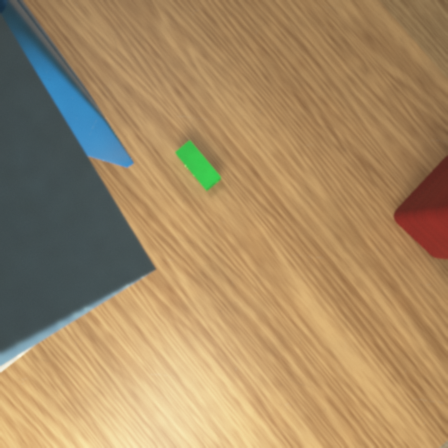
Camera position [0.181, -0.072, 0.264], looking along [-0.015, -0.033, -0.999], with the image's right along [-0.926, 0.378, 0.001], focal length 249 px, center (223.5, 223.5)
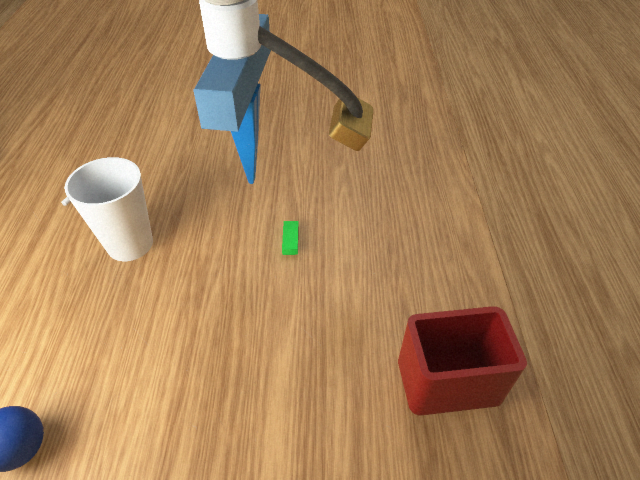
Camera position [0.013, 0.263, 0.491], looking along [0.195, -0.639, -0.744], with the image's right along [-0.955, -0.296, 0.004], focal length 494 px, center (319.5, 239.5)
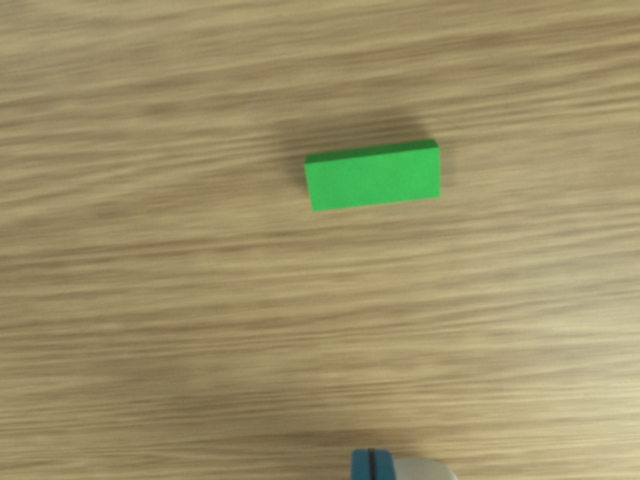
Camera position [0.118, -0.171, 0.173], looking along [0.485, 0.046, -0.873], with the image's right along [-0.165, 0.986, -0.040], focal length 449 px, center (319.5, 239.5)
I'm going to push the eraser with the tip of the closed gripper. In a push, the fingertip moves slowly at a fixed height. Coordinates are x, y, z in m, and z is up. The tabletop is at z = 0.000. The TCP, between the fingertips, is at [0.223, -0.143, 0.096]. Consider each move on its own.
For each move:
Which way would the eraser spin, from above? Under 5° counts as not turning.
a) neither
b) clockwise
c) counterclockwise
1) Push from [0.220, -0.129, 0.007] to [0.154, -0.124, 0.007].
c
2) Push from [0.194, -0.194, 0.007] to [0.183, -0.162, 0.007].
a
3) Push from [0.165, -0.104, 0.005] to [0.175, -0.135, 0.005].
a
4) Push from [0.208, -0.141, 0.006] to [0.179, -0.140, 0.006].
c
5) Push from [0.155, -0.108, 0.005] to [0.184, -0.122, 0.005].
b
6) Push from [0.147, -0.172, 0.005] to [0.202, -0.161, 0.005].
c
